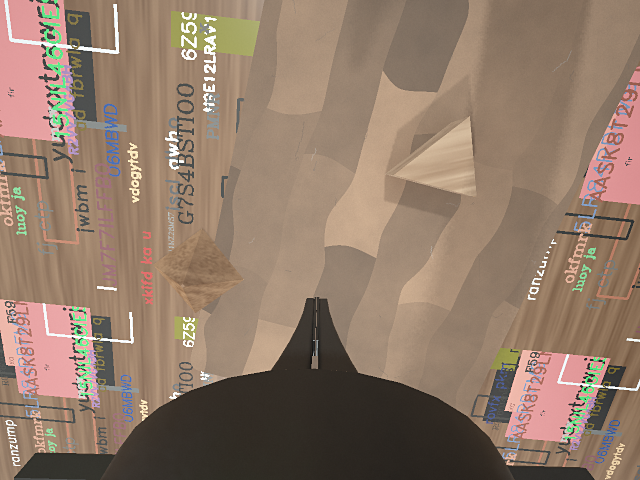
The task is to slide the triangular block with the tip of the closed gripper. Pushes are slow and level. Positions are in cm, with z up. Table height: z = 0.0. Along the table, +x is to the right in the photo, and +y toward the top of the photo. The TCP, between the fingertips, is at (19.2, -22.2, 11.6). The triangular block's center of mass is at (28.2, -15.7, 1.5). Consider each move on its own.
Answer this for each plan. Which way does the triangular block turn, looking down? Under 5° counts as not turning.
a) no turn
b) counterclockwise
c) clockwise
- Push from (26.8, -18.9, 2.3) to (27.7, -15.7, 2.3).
c
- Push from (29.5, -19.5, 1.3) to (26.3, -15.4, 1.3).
c
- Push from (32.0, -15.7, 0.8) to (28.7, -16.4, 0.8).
c
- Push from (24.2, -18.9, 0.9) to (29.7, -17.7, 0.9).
b
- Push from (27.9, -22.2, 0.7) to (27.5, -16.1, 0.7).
c
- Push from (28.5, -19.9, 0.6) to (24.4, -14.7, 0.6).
c
